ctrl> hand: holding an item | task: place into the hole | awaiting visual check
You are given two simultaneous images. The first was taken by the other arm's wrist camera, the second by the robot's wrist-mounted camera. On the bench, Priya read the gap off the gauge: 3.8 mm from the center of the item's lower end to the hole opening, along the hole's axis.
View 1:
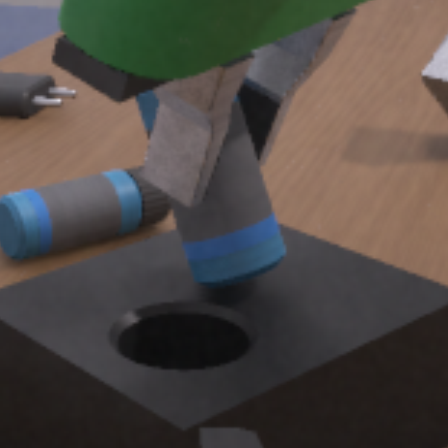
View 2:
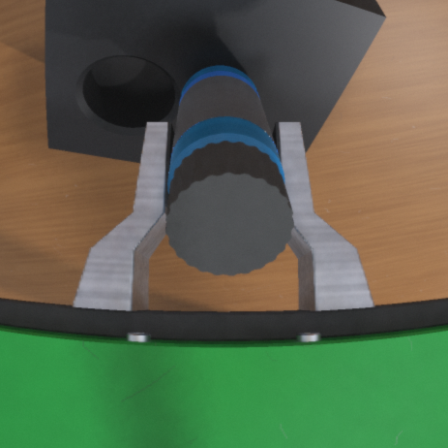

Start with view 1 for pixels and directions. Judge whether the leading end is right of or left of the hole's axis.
Right
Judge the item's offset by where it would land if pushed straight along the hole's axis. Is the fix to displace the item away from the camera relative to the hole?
No
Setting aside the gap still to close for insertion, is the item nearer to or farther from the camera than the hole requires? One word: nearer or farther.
farther
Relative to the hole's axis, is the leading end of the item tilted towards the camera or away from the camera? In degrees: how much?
Towards, 13°
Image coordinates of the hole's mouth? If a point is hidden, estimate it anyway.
(183, 333)
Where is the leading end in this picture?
(242, 273)
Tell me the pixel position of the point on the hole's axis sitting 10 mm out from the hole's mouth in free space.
(182, 294)
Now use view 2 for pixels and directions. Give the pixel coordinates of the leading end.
(219, 101)
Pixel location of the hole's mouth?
(127, 98)
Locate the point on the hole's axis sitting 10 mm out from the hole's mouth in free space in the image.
(123, 120)
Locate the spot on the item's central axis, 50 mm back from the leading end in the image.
(226, 187)
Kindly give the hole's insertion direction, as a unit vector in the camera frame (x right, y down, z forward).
[-0.02, -0.76, 0.65]
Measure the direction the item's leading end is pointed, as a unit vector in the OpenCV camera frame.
[-0.04, -0.47, 0.88]
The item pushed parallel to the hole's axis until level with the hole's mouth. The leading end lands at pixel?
(219, 93)
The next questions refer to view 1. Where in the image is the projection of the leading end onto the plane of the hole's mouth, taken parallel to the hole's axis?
(242, 287)
